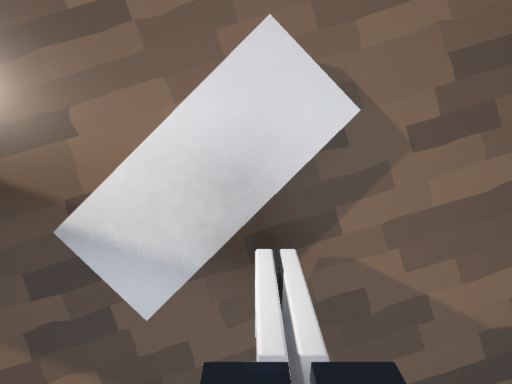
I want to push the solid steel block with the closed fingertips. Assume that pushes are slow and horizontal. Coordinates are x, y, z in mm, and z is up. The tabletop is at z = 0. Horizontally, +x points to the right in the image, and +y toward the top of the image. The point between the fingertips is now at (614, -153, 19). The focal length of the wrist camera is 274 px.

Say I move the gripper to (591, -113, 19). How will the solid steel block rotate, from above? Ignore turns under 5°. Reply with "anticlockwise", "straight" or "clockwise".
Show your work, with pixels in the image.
The push goes from (274, 272) to (215, 175).
In the image, it goes mostly up.
The center of mass is at (211, 172).
The push's line passes through the center of mass.
Pushing up, through the center of mass, slides it with almost no turn.
Answer: straight

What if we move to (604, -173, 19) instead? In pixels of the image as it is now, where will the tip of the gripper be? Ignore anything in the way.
(249, 322)

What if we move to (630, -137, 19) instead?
(315, 235)
